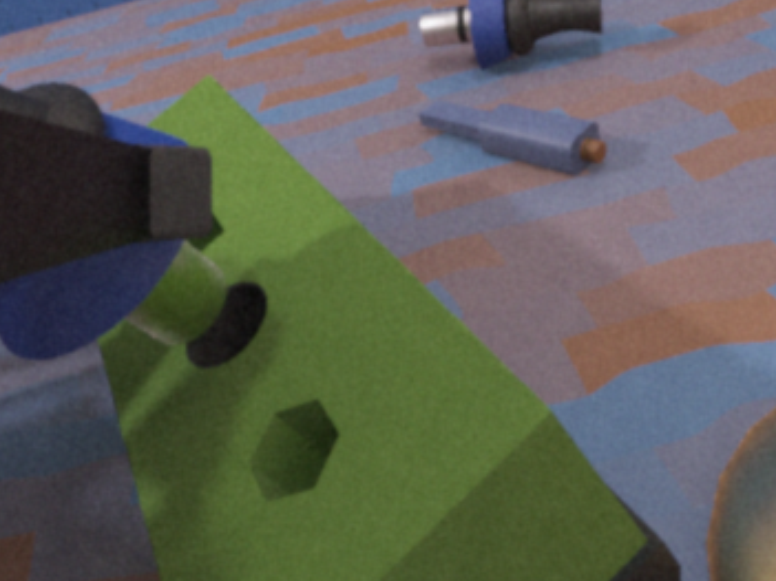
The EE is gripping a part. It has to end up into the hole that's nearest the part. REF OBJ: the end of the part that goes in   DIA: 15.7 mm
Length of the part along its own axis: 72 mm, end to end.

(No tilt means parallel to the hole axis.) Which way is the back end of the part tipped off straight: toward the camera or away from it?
The back end is tipped toward the camera.
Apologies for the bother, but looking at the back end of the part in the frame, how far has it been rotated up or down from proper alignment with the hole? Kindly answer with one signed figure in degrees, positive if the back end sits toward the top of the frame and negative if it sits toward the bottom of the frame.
-4°
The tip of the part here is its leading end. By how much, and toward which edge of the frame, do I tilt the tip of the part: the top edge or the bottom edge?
4° toward the bottom edge
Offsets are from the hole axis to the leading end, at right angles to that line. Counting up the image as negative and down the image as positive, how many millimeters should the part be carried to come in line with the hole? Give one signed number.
-1.5 mm
